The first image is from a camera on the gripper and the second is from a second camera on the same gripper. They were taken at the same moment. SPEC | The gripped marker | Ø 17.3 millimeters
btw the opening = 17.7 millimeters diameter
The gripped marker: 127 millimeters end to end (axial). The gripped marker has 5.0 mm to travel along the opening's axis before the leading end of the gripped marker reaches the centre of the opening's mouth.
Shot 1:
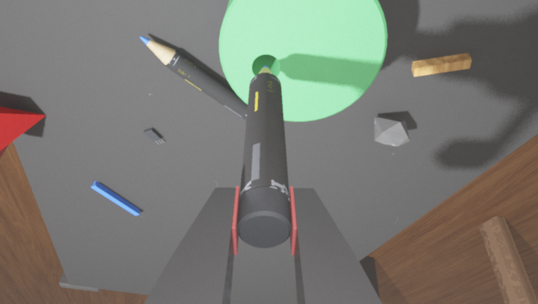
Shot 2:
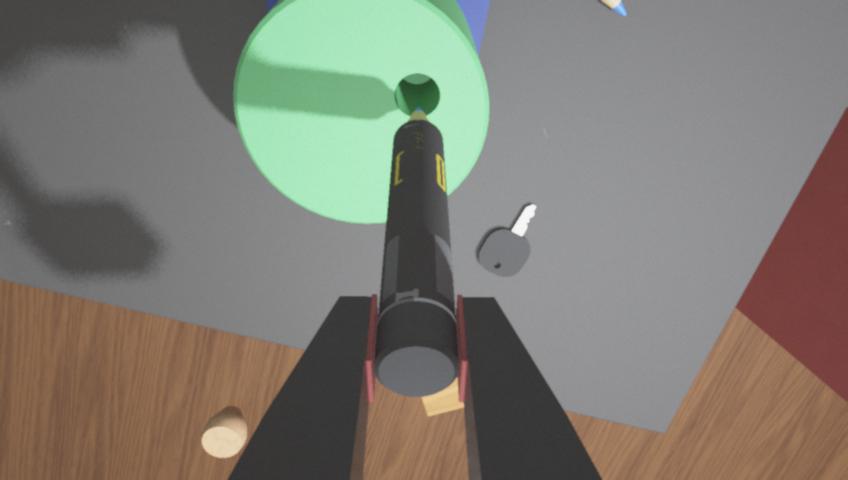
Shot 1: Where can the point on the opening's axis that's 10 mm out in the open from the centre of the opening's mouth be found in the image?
(266, 75)
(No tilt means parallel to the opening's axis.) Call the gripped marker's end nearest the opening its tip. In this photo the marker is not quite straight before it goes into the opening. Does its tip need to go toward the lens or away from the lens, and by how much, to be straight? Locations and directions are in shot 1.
Toward the lens, 2°
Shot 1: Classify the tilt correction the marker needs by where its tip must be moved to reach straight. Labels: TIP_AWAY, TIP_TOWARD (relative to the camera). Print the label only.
TIP_TOWARD
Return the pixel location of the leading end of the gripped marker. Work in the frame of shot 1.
(265, 66)
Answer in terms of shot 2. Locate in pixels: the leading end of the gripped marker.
(418, 109)
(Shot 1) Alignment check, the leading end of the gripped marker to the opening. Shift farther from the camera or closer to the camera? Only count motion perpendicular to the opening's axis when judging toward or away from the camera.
farther
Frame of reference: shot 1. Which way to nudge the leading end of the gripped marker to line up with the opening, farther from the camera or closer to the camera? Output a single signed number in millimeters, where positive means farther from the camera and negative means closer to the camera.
3.4
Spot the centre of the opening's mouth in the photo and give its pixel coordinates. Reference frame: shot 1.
(266, 67)
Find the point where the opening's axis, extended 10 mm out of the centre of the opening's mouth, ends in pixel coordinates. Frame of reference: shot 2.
(417, 105)
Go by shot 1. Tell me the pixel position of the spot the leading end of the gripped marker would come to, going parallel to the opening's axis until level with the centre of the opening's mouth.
(265, 62)
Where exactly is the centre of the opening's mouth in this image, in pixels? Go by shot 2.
(417, 95)
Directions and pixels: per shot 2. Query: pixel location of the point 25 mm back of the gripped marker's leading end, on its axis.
(418, 139)
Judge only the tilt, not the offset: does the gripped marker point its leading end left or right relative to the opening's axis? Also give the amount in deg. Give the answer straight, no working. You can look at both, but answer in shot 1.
1° left
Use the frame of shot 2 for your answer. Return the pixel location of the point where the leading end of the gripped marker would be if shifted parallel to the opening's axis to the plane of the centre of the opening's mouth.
(418, 104)
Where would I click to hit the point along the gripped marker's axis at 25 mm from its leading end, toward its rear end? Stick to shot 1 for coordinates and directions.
(265, 85)
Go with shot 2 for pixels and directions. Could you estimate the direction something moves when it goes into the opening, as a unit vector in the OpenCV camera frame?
[-0.02, -0.56, 0.83]
